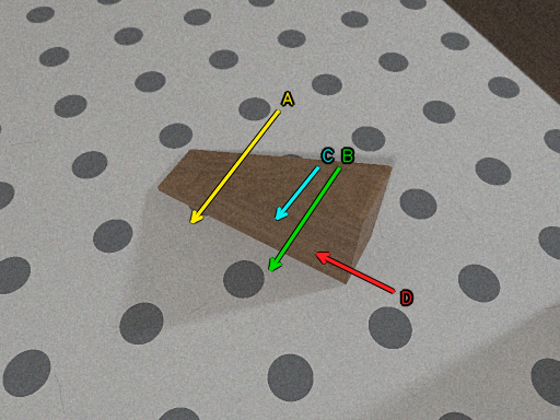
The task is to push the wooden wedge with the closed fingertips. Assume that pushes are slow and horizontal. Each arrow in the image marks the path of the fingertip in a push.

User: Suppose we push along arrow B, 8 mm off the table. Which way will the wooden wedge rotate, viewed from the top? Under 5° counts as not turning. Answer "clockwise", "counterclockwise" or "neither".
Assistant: clockwise
